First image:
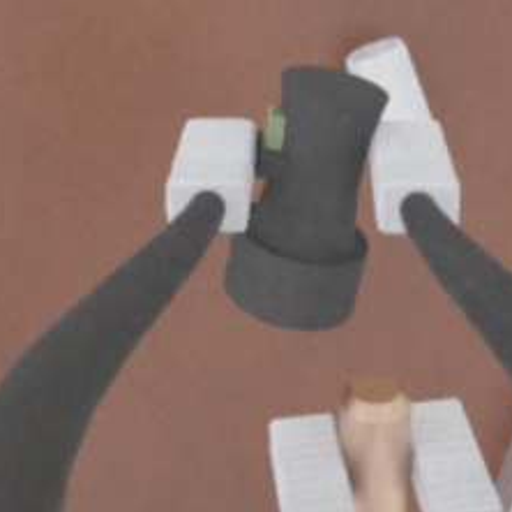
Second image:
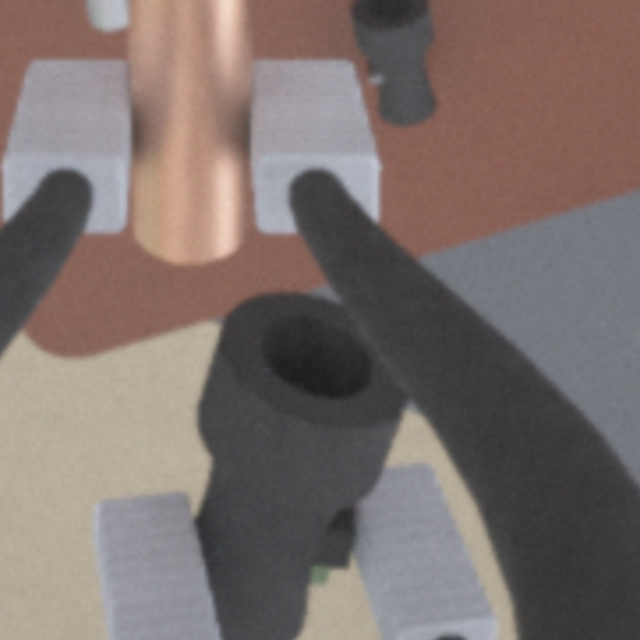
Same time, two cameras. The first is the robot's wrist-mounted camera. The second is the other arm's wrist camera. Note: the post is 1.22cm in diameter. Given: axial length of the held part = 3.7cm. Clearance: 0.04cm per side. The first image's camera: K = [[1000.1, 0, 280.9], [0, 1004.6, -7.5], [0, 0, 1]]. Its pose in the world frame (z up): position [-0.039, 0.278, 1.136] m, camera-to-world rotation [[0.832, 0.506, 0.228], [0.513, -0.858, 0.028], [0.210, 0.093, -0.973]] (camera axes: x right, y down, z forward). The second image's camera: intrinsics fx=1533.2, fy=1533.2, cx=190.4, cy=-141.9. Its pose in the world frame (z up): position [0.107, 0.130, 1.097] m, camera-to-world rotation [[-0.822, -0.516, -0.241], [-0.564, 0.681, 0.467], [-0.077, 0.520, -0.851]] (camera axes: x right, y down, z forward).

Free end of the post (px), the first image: [375, 389]
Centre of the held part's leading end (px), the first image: [288, 293]
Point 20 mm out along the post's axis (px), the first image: [375, 282]
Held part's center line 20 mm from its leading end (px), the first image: [313, 183]
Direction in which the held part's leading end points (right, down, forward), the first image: [-0.20, 0.95, 0.22]
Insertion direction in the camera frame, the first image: [0.03, 0.97, 0.24]
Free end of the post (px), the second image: [190, 240]
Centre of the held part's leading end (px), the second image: [316, 356]
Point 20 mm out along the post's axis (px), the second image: [189, 388]
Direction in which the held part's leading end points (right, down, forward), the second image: [0.23, -0.90, -0.37]
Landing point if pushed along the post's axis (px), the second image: [322, 224]
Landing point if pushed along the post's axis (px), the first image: [290, 388]
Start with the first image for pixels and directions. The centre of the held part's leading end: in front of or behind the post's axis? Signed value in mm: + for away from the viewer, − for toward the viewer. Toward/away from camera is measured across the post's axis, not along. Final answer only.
+0.2
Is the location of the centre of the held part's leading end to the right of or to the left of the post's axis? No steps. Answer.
Left
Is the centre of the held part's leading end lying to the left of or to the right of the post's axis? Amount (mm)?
14.4 mm left
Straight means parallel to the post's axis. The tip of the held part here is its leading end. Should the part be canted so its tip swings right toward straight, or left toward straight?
Right
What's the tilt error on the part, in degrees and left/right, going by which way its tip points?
13° left
